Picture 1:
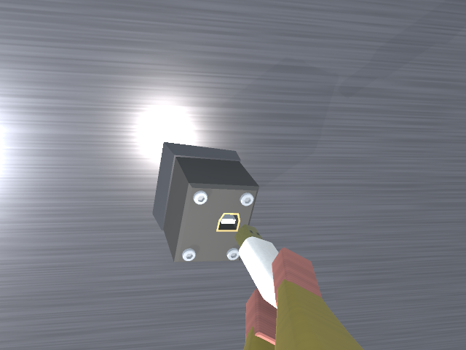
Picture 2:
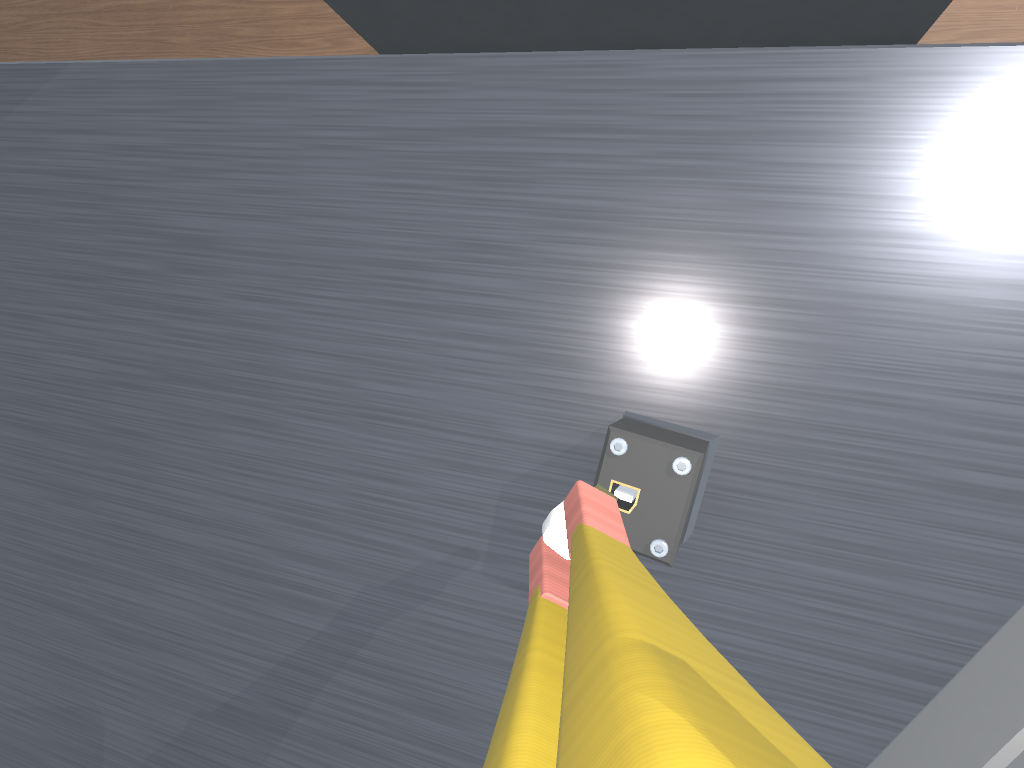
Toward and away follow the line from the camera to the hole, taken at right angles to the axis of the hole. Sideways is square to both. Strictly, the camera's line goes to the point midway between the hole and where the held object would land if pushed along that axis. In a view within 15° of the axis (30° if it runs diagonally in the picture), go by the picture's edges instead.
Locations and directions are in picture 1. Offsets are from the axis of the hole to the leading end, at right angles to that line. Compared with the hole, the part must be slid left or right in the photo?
Left
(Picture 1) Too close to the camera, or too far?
Too far.
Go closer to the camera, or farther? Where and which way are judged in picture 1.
Closer.
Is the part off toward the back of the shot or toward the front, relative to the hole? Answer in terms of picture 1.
Toward the back
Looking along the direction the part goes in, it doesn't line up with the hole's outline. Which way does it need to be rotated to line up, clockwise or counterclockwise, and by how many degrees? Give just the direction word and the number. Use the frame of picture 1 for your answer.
counterclockwise 18
